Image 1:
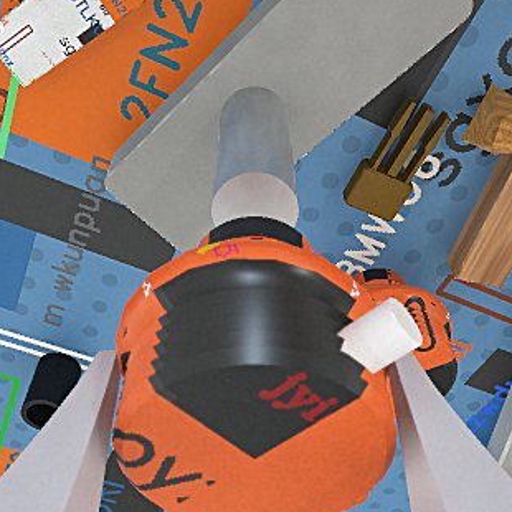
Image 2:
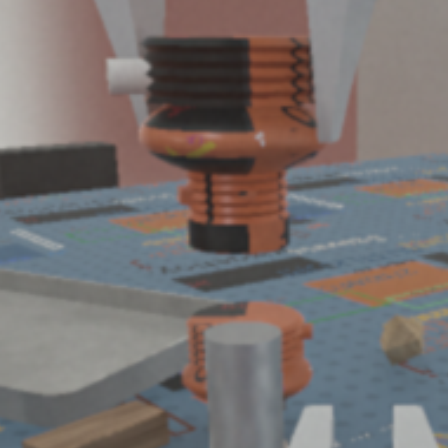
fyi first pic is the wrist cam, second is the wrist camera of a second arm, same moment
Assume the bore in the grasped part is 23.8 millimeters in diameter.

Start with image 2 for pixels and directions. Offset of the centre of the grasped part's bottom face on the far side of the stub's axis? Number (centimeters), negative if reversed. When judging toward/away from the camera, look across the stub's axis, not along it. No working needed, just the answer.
-0.03
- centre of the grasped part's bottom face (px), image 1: [254, 270]
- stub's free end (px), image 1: [255, 212]
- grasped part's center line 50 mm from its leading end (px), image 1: [254, 438]
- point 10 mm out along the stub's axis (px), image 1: [255, 232]
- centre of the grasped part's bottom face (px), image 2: [239, 243]
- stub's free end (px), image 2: [242, 332]
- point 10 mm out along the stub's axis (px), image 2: [241, 299]
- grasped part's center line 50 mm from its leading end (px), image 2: [232, 55]
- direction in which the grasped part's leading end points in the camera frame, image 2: [-0.01, 0.93, 0.37]
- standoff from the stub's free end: 2.64 cm
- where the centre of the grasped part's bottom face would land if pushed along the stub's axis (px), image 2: [243, 332]
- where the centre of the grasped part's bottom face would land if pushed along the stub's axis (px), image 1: [253, 211]
